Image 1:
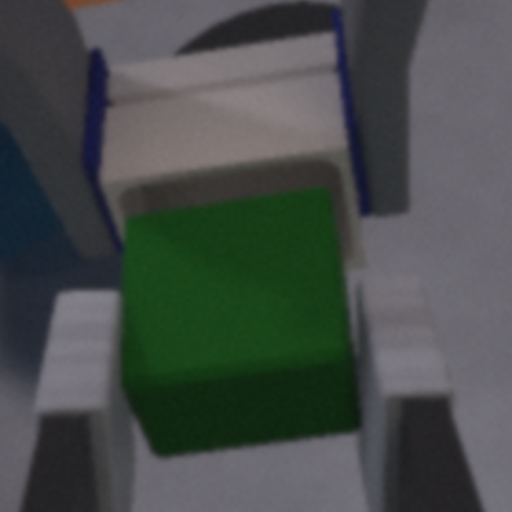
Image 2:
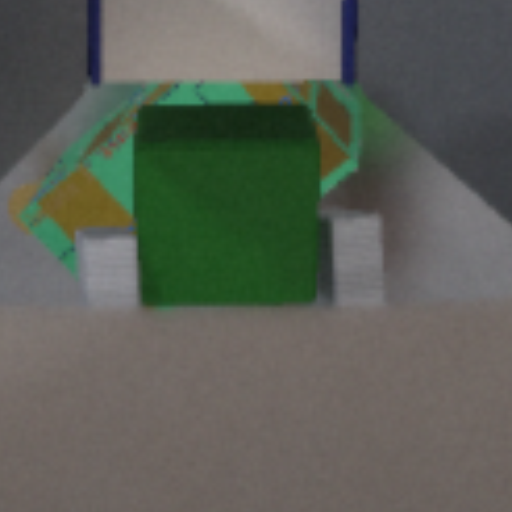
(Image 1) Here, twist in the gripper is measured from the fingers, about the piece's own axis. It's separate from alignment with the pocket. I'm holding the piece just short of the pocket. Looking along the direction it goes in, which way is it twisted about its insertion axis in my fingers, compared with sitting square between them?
Counterclockwise
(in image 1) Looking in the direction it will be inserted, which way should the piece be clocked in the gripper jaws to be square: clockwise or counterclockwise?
Clockwise
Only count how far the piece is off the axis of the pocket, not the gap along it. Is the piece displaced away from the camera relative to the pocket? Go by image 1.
No
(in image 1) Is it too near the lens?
Yes
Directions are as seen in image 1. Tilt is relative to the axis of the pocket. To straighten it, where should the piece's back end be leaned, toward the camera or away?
It should be leaned toward the camera.
